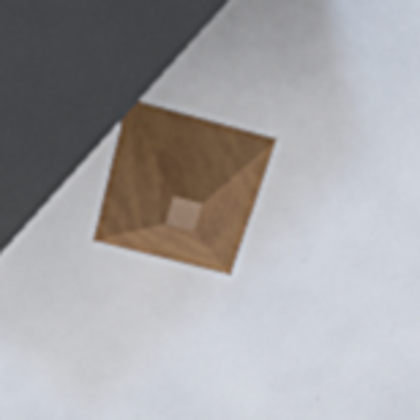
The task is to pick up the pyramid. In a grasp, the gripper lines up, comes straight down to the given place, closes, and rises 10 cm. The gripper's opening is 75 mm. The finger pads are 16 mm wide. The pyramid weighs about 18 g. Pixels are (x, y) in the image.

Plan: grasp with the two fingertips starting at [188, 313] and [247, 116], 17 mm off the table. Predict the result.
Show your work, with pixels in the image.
Way in: clear.
The fingers overlap it by 8 mm from their tips.
They meet a corner or a slope.
That's too steep for friction to hold.
Answer: It slips out of the fingers as they lift.
